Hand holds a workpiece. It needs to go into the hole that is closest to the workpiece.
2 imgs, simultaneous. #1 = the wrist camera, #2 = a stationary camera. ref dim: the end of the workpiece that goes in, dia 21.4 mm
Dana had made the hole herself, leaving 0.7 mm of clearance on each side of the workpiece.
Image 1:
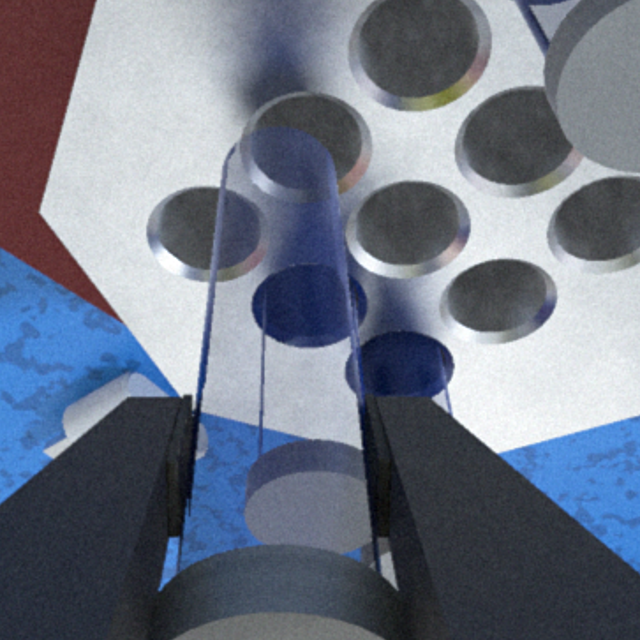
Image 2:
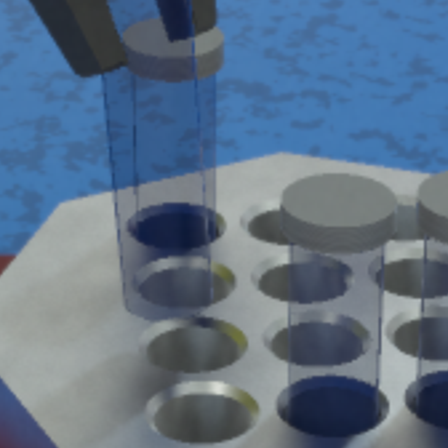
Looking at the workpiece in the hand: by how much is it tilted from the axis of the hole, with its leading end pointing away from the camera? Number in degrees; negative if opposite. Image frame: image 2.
-3.9

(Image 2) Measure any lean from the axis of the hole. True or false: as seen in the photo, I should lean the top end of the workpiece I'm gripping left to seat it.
False

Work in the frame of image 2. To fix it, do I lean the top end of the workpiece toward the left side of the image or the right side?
Right side

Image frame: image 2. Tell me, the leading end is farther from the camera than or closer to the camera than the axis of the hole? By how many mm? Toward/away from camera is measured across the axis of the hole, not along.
closer, 2.2 mm

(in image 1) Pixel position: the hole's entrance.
(306, 149)

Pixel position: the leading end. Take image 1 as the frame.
(278, 175)

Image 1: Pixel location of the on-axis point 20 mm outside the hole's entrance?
(308, 209)

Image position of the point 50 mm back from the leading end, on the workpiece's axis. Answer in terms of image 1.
(278, 352)

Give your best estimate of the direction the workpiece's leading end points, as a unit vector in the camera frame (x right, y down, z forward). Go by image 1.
[0.00, -0.50, 0.87]

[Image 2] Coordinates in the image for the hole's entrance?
(193, 343)

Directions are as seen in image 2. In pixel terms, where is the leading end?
(168, 303)

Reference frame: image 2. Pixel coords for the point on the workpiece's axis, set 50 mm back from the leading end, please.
(151, 107)

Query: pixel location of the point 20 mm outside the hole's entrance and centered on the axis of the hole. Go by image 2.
(192, 272)

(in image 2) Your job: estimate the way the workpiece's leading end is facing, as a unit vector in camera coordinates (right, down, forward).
[0.03, 0.87, 0.50]

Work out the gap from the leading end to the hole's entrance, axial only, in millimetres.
12.7 mm

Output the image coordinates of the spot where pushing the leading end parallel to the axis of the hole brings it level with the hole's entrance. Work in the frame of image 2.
(169, 348)

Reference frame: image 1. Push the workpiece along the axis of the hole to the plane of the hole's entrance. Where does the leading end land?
(279, 139)
